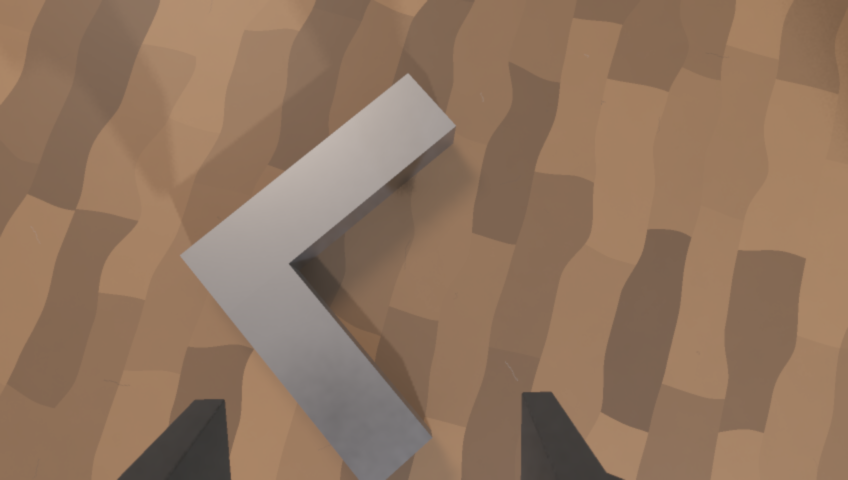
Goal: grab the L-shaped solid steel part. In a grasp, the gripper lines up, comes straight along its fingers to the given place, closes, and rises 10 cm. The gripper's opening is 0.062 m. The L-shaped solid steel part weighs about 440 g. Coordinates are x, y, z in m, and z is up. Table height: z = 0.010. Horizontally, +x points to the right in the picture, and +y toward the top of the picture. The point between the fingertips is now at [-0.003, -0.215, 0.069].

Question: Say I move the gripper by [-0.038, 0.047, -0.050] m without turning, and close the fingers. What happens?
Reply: It's held firmly, and lifts cleanly.

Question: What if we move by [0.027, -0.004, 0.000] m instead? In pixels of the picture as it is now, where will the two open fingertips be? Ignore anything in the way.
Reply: [354, 464] and [647, 457]

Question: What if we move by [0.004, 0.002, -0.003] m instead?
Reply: [252, 436] and [537, 429]

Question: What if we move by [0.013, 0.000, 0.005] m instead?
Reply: [284, 450] and [588, 443]

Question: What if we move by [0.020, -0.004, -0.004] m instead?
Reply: [323, 464] and [609, 457]

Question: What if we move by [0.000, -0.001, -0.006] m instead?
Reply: [237, 447] and [516, 440]
